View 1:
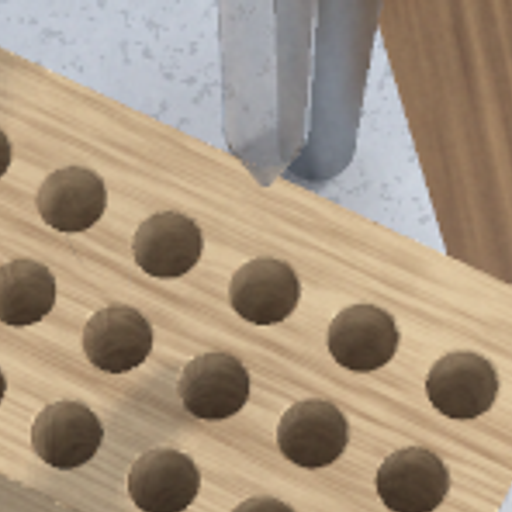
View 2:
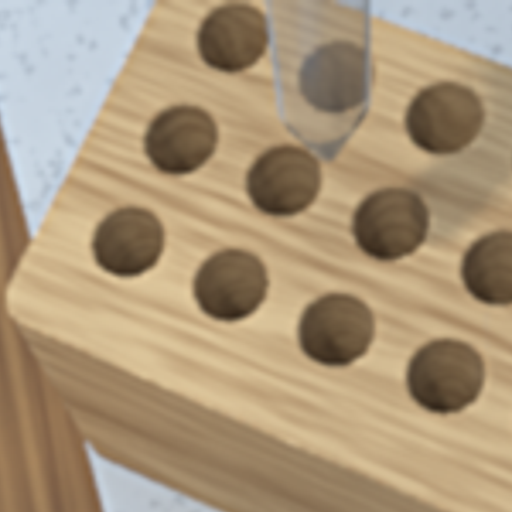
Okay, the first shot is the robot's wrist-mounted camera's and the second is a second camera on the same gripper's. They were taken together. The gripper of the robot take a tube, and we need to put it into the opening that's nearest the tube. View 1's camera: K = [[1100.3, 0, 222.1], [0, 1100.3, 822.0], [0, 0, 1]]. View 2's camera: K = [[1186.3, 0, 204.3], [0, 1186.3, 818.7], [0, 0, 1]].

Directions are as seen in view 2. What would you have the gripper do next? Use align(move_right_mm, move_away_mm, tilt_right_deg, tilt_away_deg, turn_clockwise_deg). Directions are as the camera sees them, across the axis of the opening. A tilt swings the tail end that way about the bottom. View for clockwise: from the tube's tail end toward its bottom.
align(-0.2, -5.6, 0, 0, 0)
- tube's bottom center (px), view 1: (265, 177)
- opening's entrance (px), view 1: (264, 289)
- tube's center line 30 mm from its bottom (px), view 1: (266, 26)
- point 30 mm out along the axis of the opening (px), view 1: (264, 190)
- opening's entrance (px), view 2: (336, 328)
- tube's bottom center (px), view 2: (327, 151)
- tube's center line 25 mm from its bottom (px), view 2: (319, 24)
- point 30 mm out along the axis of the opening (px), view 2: (330, 233)
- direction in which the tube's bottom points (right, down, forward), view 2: [0.14, 0.08, 0.99]
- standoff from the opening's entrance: 41.5 mm
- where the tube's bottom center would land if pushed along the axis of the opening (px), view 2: (336, 298)
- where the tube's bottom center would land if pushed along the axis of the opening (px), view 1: (264, 317)
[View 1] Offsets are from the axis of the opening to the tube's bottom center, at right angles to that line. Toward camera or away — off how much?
5.6 mm toward the camera.
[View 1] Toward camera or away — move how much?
5.6 mm away from the camera.
